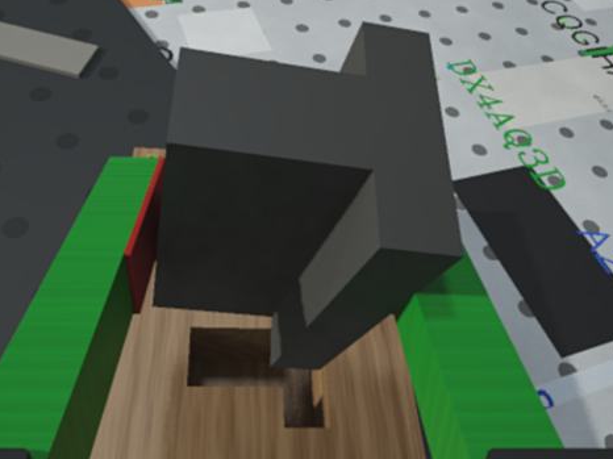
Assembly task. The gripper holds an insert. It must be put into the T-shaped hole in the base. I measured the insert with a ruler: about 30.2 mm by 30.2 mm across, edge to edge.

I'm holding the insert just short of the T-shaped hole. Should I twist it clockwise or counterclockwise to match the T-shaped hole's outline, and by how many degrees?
Counterclockwise, 2 degrees.
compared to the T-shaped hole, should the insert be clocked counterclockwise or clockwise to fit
counterclockwise
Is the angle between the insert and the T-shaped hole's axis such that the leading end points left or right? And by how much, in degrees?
Left, 7°
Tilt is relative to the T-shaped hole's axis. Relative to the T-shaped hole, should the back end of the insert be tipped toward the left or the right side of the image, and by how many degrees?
Toward the left side, 7 degrees
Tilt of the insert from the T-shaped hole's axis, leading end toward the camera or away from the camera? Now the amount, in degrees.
Away, 8°
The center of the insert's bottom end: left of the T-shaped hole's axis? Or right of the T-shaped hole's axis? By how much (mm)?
Left, 6.5 mm
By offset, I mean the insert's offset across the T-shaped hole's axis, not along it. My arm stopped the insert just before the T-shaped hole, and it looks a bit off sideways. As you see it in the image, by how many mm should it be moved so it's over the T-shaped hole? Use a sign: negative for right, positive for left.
-6.5 mm
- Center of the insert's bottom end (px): (239, 280)
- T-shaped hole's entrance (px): (257, 356)
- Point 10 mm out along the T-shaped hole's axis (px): (261, 338)
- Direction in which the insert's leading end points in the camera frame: [-0.20, 0.49, 0.85]
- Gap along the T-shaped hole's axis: 34.4 mm
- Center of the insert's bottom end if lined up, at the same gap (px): (274, 284)
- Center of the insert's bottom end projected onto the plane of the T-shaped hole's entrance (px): (229, 353)
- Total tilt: 10°
